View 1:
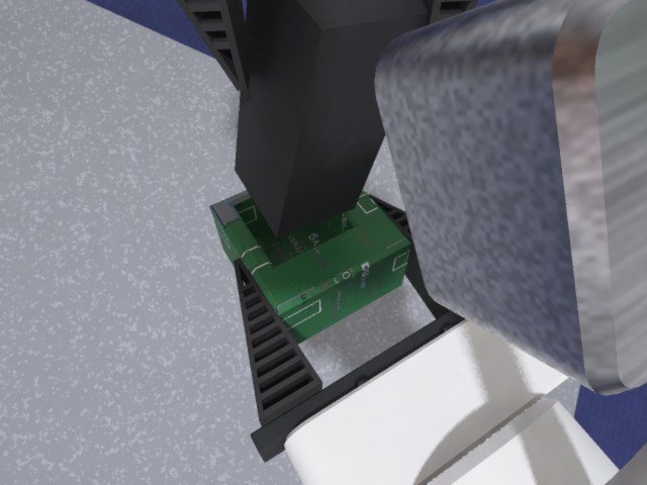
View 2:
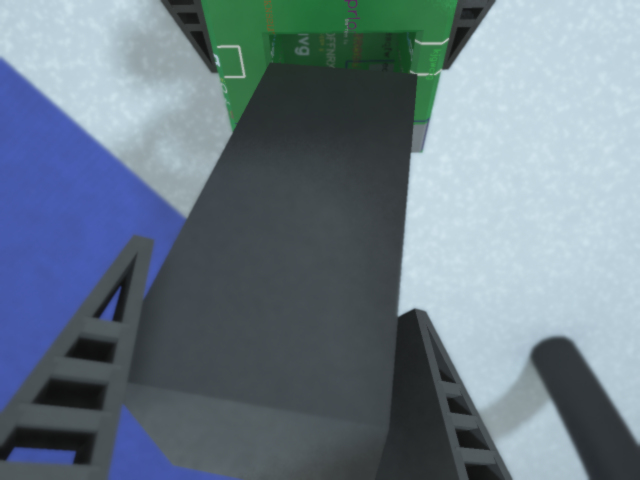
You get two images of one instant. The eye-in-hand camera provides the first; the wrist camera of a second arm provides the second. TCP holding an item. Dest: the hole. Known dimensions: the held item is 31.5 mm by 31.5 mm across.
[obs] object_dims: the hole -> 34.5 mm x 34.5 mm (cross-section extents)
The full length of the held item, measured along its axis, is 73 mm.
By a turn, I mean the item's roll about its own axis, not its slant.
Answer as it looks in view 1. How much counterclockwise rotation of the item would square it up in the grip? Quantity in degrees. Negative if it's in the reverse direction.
-31.3

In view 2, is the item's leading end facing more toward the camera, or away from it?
Away
